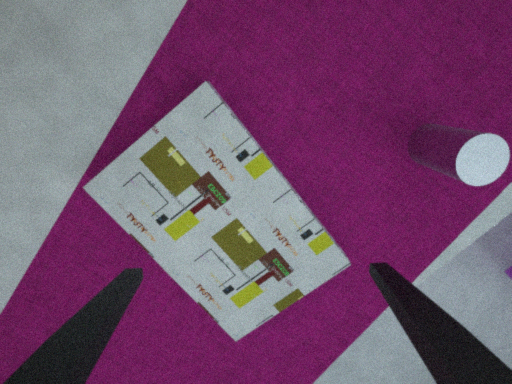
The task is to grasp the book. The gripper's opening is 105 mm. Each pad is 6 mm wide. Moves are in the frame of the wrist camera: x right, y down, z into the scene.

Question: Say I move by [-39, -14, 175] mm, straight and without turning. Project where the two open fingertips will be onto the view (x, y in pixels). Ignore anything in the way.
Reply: [165, 215] and [270, 212]

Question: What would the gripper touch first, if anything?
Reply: The book

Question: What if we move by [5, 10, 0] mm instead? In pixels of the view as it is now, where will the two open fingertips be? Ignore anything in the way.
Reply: [153, 294] and [379, 289]

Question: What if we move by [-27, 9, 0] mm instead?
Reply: [84, 291] and [311, 285]
